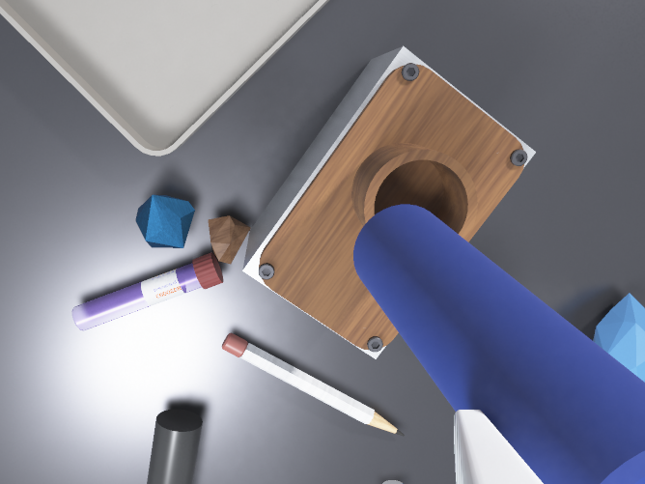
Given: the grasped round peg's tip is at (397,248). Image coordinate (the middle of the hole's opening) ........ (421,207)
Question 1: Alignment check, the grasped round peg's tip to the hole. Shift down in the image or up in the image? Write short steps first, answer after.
Tip at (397,248), hole at (421,207)
Gap along the axis ≈ 25.8 mm
Pushed straight in, it lands at (384,232)
Its miss has a component of 23.8 px down in the image
Scale that way ≈ 2.83 px/mm
Offset = 23.8 / 2.83 = 8.4 mm
So: up
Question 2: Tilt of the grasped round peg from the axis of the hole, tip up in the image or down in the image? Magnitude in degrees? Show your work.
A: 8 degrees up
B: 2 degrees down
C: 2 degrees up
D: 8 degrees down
Tip at (397,248)
50 mm back along its center line: (467,322)
If it were straight, that would be at (437,295)
The difference has a component of 28.6 px down in the image
At about 4.0 px/mm, that's 28.6 / 4.0 = 7.2 mm
Its rear end leans asin(7.2 / 50) = 8° that way, so its tip points up in the image
So: A
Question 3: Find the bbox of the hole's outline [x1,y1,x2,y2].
[374, 159, 468, 254]
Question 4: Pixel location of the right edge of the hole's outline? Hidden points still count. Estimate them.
(467,207)
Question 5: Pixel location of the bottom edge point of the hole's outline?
(419,254)
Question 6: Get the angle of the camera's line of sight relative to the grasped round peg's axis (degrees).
29 degrees
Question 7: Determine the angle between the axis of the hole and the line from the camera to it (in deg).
16 degrees
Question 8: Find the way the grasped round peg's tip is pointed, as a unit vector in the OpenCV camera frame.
[-0.24, -0.37, 0.90]
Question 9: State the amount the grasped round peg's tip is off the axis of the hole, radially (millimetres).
15.4 mm
